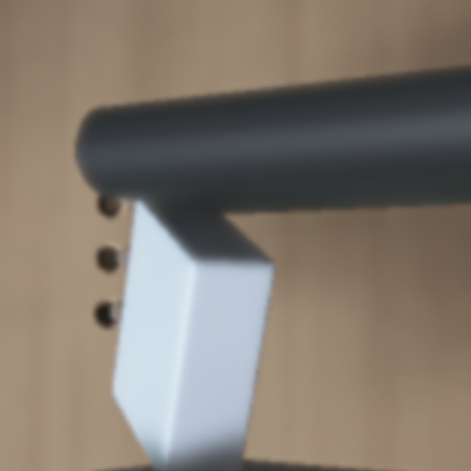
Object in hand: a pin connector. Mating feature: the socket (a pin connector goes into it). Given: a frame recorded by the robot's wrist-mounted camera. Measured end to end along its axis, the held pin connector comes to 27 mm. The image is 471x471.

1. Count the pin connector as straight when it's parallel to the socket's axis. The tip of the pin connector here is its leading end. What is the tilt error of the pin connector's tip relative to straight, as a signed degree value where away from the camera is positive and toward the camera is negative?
+7°
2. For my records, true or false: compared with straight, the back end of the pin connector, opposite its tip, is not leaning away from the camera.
True
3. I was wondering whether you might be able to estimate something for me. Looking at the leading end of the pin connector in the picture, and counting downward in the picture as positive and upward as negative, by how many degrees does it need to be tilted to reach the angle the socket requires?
+20°
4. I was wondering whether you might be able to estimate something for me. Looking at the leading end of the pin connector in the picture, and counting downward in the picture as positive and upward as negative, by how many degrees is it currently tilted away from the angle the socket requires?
-20°
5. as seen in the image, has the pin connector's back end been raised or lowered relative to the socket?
it's been lowered.
